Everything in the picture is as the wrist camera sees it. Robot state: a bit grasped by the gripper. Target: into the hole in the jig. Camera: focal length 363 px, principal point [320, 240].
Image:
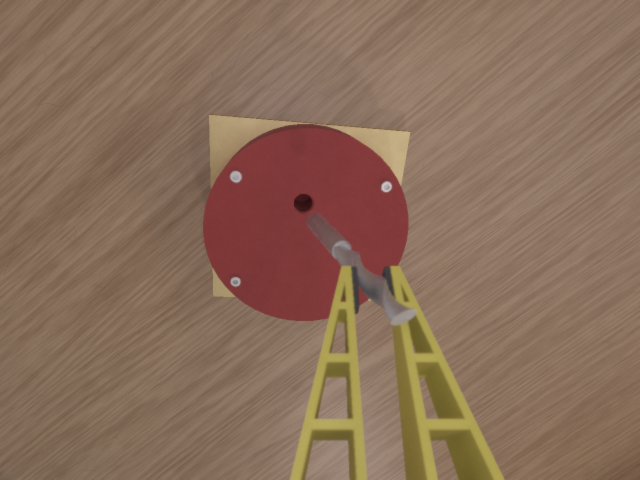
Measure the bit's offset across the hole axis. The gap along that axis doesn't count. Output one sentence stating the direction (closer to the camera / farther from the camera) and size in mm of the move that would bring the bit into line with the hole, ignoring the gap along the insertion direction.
Move it 1.9 mm closer to the camera.
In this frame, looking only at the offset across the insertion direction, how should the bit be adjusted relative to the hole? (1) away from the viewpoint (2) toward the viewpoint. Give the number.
2
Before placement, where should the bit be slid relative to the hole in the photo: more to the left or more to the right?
It should be slid more to the left.
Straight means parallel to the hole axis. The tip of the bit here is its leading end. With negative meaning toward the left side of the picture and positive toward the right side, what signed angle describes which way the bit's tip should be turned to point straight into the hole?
+12°
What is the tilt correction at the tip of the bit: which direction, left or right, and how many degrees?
Right, 12°
